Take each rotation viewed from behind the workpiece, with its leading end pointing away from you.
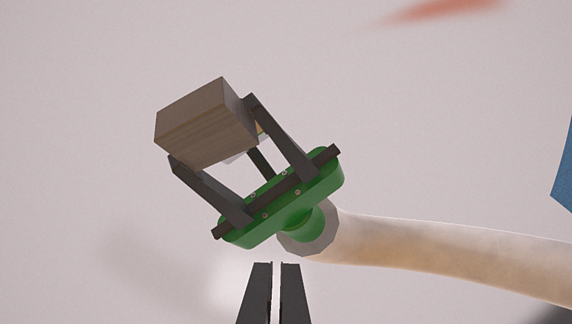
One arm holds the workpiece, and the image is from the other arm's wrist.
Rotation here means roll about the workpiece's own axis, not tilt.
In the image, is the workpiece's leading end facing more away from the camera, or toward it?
toward

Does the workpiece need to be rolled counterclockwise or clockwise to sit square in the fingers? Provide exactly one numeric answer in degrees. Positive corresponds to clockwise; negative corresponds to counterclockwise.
17.4
